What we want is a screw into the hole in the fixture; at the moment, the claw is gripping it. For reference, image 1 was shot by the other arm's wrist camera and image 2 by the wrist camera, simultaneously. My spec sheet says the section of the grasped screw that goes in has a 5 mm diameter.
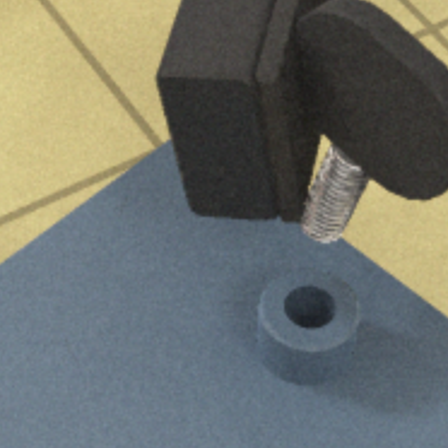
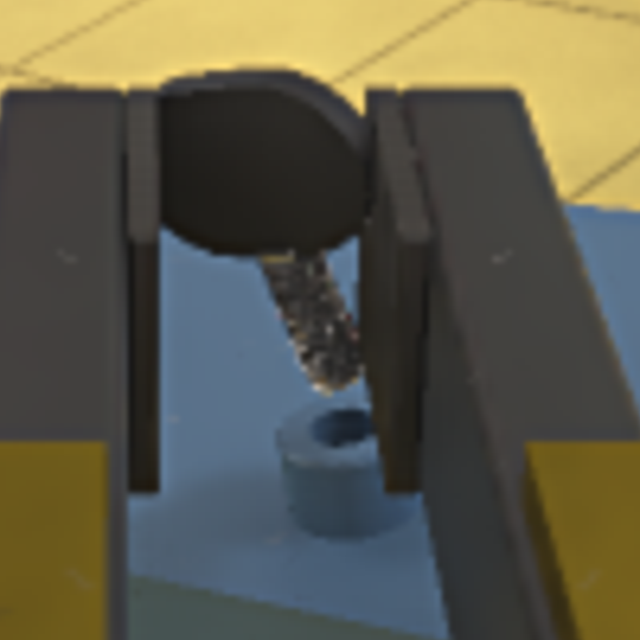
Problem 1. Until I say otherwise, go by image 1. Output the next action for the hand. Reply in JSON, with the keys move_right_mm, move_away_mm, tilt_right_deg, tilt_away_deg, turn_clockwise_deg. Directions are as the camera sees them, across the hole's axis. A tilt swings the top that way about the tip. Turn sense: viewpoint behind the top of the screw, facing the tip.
{"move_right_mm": 0.1, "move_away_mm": -5.0, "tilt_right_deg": -12, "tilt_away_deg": 1, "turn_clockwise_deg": 0}

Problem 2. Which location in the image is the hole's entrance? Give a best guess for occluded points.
(310, 306)

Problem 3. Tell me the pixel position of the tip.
(320, 224)

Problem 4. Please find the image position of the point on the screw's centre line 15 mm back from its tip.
(365, 129)

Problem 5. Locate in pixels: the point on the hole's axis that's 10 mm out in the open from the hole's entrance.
(318, 248)

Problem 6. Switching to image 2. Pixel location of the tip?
(340, 374)

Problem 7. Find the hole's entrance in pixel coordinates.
(344, 427)

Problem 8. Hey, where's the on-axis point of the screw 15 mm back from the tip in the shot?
(270, 209)

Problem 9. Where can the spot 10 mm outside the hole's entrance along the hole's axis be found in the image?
(325, 317)

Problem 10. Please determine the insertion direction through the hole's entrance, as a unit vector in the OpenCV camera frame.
[0.18, 0.89, 0.42]

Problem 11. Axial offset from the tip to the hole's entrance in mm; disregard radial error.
7.7 mm

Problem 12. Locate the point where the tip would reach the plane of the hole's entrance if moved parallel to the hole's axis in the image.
(354, 460)

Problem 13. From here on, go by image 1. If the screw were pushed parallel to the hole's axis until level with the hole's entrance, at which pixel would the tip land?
(314, 269)

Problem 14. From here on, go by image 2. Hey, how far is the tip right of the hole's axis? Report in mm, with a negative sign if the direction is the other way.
+0.4
